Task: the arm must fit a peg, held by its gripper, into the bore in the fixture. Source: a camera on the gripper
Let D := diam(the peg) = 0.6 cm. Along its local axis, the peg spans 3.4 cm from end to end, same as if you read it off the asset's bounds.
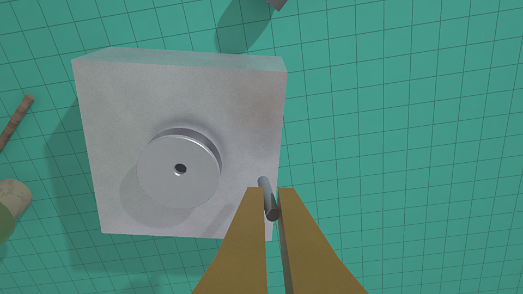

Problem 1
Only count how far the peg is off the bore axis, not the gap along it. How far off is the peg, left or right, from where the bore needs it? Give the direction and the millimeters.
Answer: 43.2 mm right
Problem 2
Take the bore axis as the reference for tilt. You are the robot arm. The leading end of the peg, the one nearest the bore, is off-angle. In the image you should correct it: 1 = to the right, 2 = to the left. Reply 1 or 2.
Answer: 1
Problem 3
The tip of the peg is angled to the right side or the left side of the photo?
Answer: It is angled to the left side.
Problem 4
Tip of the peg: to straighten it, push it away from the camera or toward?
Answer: Toward
